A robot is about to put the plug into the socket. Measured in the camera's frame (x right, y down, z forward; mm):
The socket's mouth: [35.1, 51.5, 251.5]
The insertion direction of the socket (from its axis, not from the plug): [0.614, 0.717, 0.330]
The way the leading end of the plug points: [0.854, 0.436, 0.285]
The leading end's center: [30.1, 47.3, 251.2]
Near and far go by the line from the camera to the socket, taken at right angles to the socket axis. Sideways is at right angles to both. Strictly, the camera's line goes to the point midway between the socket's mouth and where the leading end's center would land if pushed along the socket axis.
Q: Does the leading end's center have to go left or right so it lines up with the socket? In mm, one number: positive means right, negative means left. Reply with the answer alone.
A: 1
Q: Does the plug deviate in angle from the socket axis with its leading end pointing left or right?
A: right
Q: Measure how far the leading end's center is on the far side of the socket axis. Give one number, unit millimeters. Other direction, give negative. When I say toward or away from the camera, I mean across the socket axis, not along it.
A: 2
